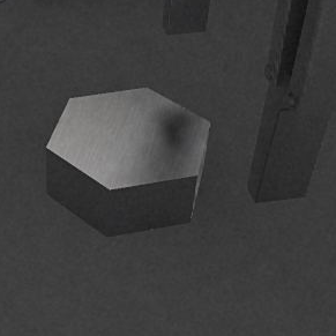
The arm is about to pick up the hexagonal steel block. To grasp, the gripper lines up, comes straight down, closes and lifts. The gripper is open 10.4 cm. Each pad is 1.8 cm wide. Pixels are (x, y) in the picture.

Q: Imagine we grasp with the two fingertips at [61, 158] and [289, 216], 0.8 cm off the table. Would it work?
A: No
